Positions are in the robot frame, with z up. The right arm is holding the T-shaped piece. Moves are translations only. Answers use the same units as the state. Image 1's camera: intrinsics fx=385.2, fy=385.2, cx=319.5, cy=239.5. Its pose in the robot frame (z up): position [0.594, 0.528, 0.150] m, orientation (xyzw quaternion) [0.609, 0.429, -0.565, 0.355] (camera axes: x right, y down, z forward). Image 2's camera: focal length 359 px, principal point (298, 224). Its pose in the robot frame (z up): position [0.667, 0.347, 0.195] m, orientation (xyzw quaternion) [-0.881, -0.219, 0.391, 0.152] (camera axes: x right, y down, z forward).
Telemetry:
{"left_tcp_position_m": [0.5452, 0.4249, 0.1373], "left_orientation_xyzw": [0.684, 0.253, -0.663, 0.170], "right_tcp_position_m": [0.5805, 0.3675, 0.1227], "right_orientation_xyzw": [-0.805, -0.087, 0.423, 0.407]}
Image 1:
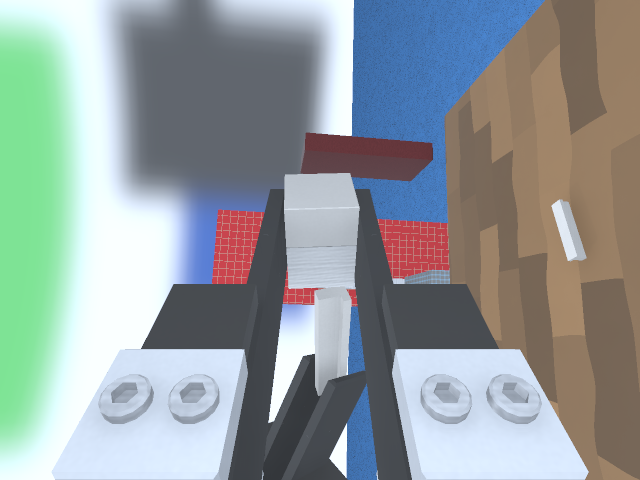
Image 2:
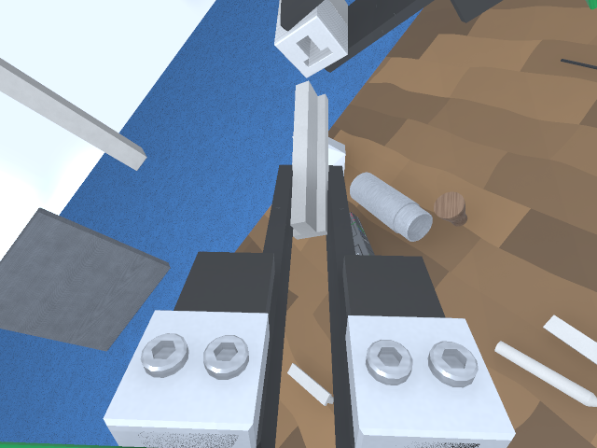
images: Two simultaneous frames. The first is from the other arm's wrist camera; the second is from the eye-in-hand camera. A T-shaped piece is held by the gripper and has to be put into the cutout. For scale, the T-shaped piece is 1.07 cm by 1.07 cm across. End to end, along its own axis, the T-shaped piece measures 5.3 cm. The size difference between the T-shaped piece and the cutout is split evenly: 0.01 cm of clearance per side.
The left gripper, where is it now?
[0.5452, 0.4249, 0.1373]

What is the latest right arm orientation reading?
[-0.805, -0.087, 0.423, 0.407]

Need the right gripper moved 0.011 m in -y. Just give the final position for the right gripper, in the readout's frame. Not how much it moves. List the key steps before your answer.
Now at [0.5805, 0.3675, 0.1227]
Move by [0.0000, -0.0110, 0.0000]
x: 0.5805 + 0.0000 = 0.5805
y: 0.3675 - 0.0110 = 0.3565
z: 0.1227 + 0.0000 = 0.1227
Final answer: [0.5805, 0.3565, 0.1227]

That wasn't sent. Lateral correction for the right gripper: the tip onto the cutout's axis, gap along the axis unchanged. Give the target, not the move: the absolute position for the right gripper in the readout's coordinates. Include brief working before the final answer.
Now at [0.5805, 0.3675, 0.1227]
Move by [0.0034, 0.0015, 0.0044]
x: 0.5805 + 0.0034 = 0.5839
y: 0.3675 + 0.0015 = 0.3690
z: 0.1227 + 0.0044 = 0.1271
Final answer: [0.5839, 0.3690, 0.1271]
